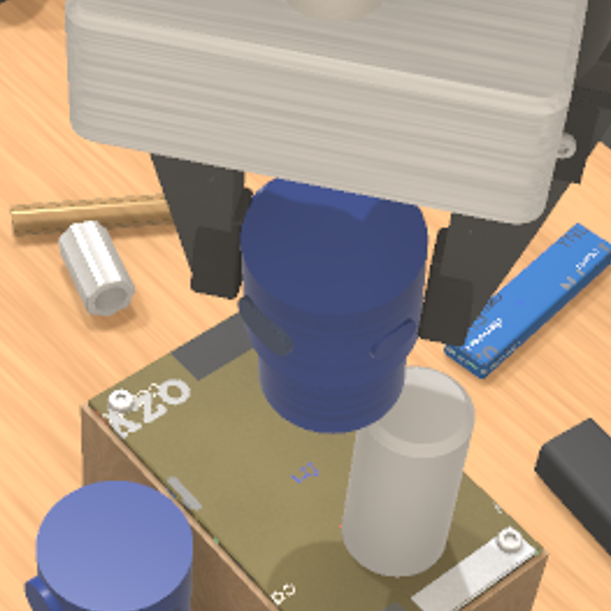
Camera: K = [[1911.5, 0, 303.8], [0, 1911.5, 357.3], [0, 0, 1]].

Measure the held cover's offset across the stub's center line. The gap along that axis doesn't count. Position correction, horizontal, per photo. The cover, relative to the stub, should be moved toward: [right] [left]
Right
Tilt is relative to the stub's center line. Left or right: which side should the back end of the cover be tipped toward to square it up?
Right
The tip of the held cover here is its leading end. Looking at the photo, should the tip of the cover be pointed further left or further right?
It should be pointed further left.
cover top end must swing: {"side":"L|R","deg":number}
{"side":"R","deg":3}
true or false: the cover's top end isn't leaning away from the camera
true
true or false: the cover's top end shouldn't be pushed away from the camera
false
